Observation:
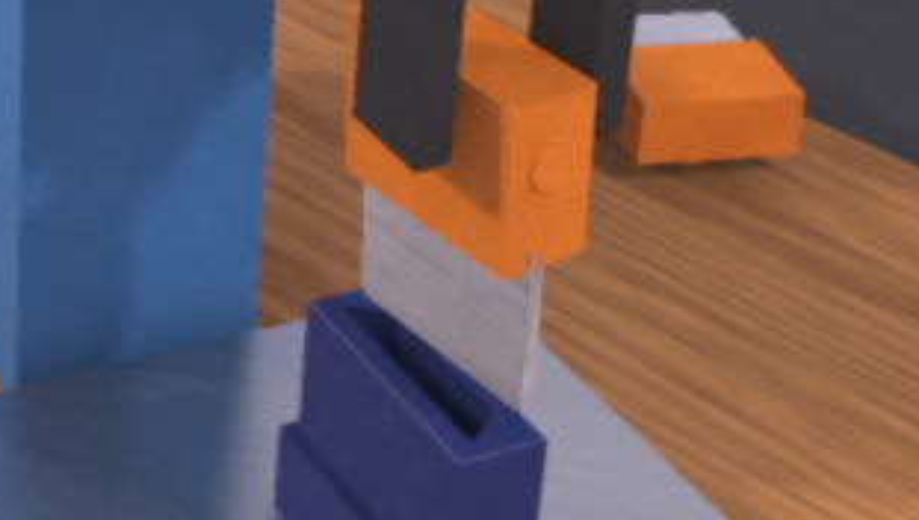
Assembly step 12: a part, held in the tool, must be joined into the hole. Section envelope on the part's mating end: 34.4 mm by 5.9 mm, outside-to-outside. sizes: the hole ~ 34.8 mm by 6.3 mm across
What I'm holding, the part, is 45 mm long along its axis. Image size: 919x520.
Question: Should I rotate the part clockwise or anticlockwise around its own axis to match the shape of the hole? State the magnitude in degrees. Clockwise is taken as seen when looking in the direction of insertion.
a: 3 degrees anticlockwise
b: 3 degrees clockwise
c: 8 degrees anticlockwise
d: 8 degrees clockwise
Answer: d

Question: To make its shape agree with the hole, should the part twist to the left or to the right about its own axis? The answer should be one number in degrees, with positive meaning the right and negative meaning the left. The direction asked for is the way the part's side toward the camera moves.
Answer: -8

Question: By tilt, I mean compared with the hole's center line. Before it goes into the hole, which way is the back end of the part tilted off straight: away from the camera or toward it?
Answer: The back end is tilted 2° toward the camera.

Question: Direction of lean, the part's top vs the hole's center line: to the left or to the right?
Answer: Left

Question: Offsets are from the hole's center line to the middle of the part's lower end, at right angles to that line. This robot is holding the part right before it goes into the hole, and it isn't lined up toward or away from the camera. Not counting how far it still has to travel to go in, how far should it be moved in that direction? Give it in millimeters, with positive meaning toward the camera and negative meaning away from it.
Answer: -4 mm

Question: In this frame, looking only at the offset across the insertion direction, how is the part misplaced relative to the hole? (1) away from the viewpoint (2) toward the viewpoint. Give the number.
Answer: 2

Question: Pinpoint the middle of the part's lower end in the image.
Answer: (454,343)

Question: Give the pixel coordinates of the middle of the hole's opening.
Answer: (423,366)

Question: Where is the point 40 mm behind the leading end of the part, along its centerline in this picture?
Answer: (468,77)

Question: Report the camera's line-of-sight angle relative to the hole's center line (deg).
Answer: 57 degrees

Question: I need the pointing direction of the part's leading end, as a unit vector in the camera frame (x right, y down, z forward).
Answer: [-0.04, 0.89, 0.45]

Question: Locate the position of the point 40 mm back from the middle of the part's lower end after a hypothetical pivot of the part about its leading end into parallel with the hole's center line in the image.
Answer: (482,74)

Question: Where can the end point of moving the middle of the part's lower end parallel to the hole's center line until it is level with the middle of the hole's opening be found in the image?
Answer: (450,385)
